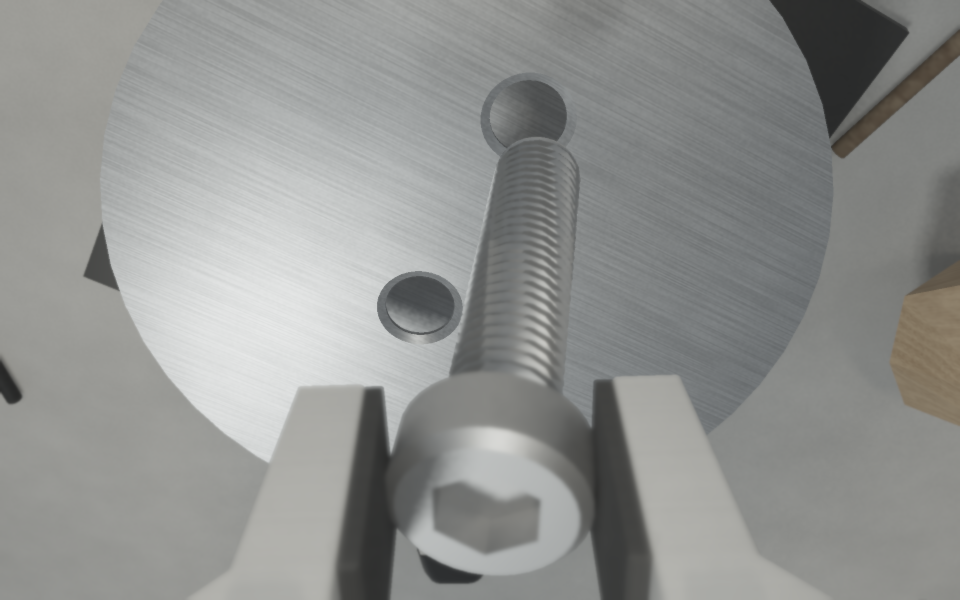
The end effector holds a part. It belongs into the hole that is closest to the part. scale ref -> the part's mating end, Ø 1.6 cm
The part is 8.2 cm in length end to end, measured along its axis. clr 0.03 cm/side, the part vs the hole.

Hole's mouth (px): [528, 119]
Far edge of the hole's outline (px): [534, 155]
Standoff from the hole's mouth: 31 mm
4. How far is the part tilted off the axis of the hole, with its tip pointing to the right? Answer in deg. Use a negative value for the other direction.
8
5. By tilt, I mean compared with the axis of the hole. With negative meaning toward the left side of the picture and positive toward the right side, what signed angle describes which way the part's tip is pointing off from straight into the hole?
+8°
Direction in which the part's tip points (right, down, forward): [0.12, -0.59, 0.80]
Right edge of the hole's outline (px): [567, 113]
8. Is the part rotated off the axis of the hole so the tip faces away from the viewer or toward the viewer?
Toward
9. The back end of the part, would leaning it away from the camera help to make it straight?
No
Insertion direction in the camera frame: [-0.01, -0.52, 0.86]
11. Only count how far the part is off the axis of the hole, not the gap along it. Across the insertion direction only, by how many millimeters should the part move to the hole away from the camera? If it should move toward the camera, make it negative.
+1 mm
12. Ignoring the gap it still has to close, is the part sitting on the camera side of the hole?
Yes
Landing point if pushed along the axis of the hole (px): [528, 115]
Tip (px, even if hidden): [537, 173]
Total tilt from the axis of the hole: 9°
